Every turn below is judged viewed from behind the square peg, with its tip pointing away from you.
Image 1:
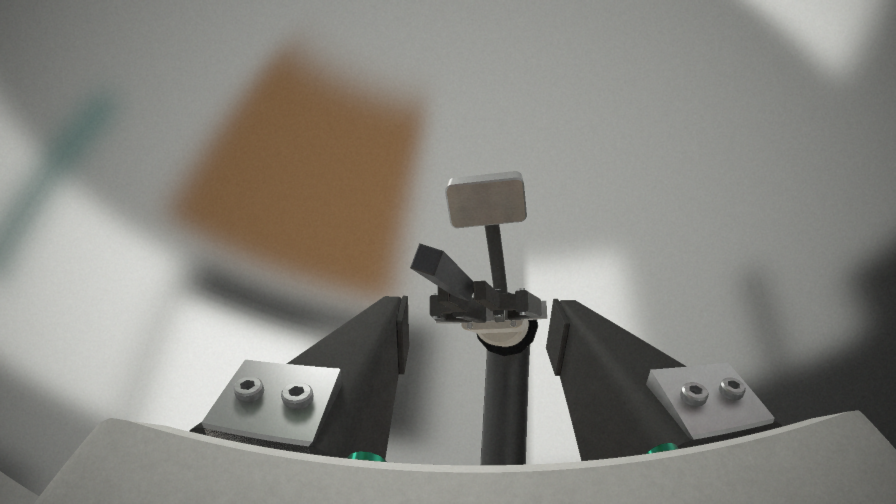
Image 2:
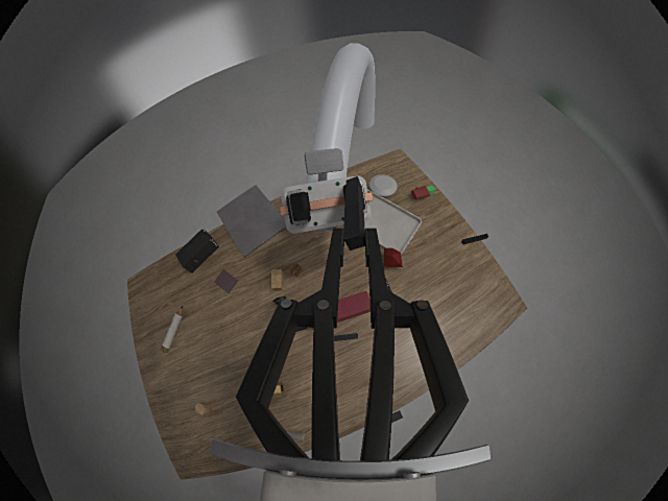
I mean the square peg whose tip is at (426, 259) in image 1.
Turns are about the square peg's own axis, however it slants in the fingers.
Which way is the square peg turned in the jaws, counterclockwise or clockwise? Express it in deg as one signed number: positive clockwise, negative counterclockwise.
-22
